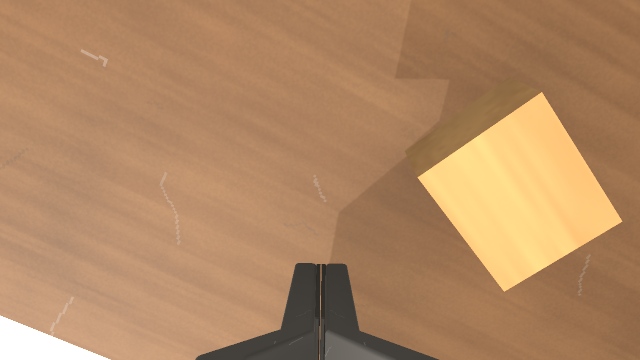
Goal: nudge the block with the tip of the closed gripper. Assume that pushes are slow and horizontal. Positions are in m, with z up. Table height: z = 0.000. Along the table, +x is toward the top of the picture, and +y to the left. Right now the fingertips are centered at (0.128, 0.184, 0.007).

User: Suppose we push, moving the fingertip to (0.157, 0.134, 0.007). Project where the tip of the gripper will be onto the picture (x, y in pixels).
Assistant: (522, 198)

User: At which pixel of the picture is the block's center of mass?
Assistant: (506, 184)

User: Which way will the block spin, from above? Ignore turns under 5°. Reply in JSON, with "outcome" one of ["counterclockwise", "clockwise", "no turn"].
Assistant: {"outcome": "counterclockwise"}
